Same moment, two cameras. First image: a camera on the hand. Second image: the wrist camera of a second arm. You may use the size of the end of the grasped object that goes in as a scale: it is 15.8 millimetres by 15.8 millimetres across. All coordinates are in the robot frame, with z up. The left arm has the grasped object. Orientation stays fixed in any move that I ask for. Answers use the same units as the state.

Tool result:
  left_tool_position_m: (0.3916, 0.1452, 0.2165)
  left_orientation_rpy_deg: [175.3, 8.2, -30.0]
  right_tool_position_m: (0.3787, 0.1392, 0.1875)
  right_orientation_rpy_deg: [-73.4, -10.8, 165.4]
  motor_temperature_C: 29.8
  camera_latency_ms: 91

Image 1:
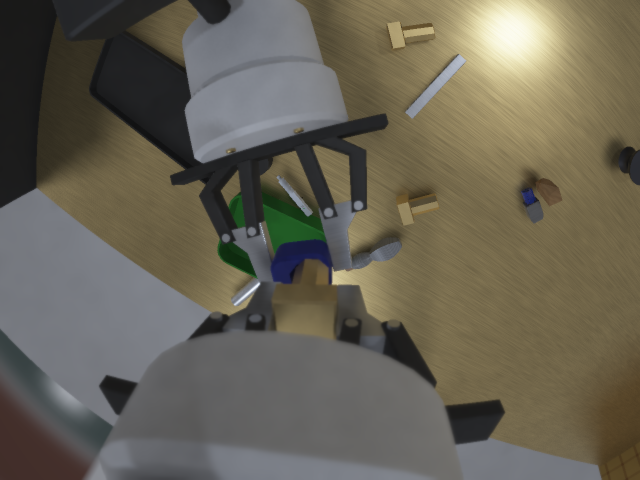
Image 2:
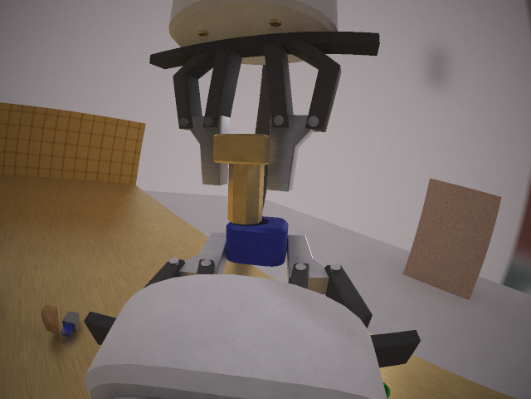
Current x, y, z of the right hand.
(0.3787, 0.1392, 0.1875)

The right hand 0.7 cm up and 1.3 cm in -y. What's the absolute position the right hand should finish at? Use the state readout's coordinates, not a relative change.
(0.3787, 0.1262, 0.1945)

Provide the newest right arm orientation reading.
[-73.4, -10.8, 165.4]
